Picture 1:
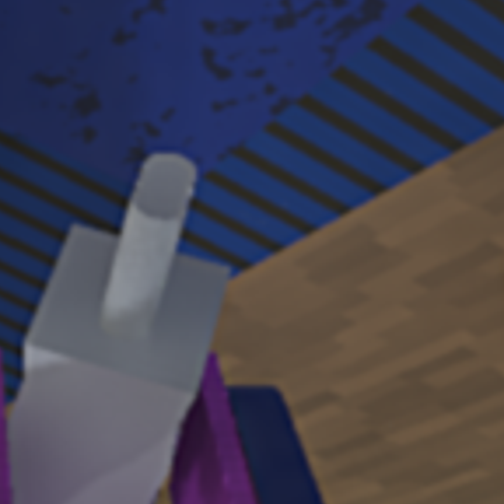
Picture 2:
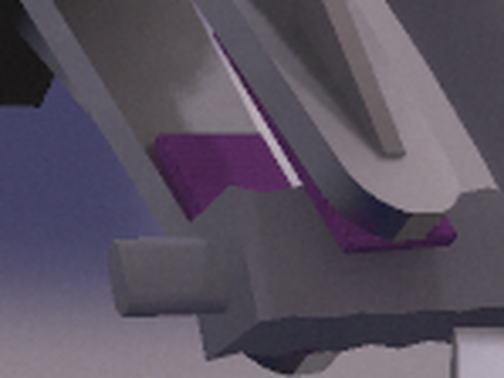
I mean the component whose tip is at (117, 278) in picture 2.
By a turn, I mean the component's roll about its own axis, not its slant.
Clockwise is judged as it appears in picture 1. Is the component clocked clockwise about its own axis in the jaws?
yes

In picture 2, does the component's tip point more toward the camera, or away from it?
toward

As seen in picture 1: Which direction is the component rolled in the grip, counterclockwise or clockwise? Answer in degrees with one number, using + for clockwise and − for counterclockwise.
+18.3

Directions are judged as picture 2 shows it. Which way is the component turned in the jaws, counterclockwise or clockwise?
clockwise

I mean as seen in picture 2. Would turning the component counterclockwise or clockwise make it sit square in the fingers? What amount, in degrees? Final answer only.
counterclockwise, 18.3°
